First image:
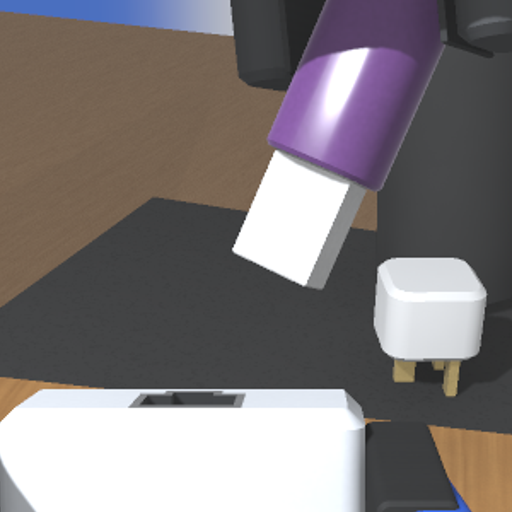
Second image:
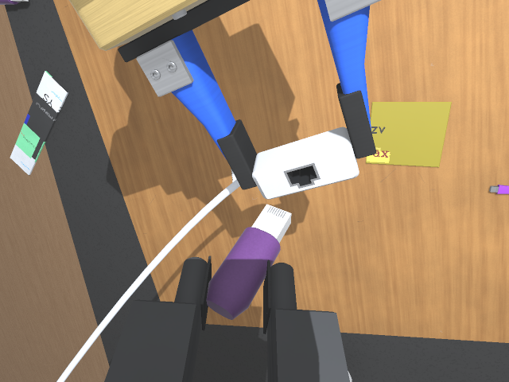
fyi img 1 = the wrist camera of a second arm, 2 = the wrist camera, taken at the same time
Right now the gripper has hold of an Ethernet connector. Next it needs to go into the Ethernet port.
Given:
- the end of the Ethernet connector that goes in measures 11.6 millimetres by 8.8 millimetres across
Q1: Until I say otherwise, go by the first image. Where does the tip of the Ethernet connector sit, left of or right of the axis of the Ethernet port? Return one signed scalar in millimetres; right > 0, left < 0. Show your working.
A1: Tip at (277, 271), Ethernet port at (189, 400)
Gap along the axis ≈ 16.8 mm
Pushed straight in, it lands at (277, 394)
Its miss has a component of 88.7 px right
Scale that way ≈ 7.46 px/mm
Offset = 88.7 / 7.46 = 11.9 mm
=> 11.9
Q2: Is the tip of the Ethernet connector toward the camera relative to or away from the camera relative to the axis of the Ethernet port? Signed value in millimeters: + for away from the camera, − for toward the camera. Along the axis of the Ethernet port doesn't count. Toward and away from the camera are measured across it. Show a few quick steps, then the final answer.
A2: The first image: tip at (277, 271), Ethernet port at (189, 400)
The second image: tip at (279, 213), Ethernet port at (301, 175)
Let g be the gap along the axis, d the offset away from the first image's camera, and s the offset to the right in the first image
s ≈ 11.9 mm
In the first image it looks 17.1 mm out along the axis: 0.98 g + 0.19 d - 0.01 s = 17.1
In the second image it looks 16.5 mm out along the axis: 0.59 g + 0.73 d + 0.33 s = 16.5
Solving: g = 16.9 mm, d = 3.6 mm
=> 3.6
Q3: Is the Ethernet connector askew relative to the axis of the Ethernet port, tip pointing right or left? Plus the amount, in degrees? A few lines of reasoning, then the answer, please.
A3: Tip at (277, 271)
30 mm back along its center line: (368, 62)
If it were straight, that would be at (276, 43)
The difference has a component of 91.0 px right
At about 7.57 px/mm, that's 91.0 / 7.57 = 12.0 mm
Its back end leans asin(12.0 / 30) = 24° that way, so its tip points left
=> Left, 24 degrees
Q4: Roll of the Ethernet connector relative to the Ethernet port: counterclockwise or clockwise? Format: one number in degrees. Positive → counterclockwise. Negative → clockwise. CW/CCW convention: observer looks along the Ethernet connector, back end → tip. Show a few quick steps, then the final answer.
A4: Across its tip, its midline runs from (242, 254) to (313, 288)
Matched to the Ethernet port, that would run from (237, 253) to (316, 288)
So it's rolled about 23° clockwise
=> -23
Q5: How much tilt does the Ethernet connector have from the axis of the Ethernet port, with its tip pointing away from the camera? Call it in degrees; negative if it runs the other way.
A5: 2
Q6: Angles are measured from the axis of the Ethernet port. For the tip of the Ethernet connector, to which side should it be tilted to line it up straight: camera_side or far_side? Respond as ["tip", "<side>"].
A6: ["tip", "camera_side"]
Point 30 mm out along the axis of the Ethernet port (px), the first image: (186, 171)
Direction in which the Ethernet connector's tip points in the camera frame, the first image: [-0.40, 0.91, 0.11]
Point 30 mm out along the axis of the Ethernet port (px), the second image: (301, 222)
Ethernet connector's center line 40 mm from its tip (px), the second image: (230, 291)
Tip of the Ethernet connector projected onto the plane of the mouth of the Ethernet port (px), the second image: (281, 188)
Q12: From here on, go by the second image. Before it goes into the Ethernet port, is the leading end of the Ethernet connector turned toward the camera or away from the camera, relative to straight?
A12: toward
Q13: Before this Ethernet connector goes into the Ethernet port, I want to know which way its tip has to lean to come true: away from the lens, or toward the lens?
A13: Away from the lens
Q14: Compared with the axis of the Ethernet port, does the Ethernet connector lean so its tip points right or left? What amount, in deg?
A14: Right, 22 degrees
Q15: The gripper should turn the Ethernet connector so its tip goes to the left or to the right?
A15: So the tip goes to the left.
